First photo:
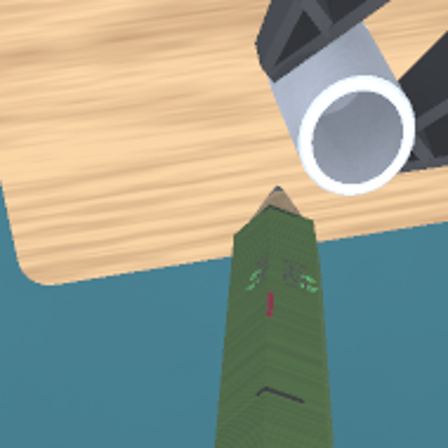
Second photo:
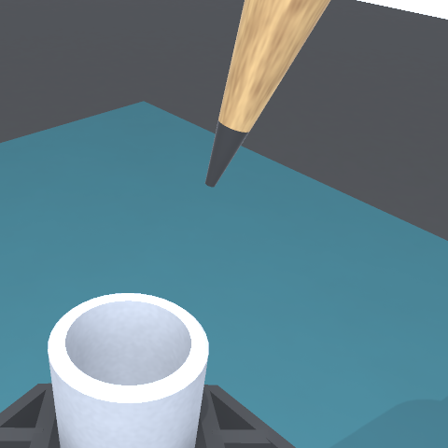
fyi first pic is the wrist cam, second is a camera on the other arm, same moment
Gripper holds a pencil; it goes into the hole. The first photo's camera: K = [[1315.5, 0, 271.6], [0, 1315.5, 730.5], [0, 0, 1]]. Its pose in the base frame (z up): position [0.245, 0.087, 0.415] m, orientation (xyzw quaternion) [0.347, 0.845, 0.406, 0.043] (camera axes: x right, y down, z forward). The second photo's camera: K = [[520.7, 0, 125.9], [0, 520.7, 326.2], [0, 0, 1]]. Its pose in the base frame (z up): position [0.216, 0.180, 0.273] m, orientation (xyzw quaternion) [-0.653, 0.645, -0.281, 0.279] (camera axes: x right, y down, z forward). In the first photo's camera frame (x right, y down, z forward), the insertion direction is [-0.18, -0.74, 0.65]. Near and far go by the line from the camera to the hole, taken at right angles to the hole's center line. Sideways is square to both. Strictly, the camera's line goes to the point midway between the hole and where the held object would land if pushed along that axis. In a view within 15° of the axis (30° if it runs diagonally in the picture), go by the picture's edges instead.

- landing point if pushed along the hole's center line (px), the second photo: (198, 280)
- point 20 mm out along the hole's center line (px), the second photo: (129, 153)
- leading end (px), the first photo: (278, 189)

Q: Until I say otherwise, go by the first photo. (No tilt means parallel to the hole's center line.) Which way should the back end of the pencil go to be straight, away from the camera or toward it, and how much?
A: Away from the camera, 15 degrees.
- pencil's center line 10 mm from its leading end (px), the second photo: (249, 87)
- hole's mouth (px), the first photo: (357, 138)

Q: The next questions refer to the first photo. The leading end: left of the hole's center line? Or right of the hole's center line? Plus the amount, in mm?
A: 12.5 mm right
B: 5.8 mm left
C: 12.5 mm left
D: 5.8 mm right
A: C
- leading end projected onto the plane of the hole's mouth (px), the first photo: (262, 148)
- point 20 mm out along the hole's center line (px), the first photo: (391, 207)

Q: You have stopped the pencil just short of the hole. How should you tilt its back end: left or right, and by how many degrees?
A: Right, 5°

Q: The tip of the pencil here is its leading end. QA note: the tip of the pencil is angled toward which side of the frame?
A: Right
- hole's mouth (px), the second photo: (128, 339)
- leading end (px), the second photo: (209, 184)
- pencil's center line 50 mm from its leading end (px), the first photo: (277, 325)

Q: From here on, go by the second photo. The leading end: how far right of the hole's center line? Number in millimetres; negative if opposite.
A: +7.4

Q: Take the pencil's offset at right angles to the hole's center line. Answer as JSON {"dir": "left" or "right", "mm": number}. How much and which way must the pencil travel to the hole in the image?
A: {"dir": "left", "mm": 7.4}
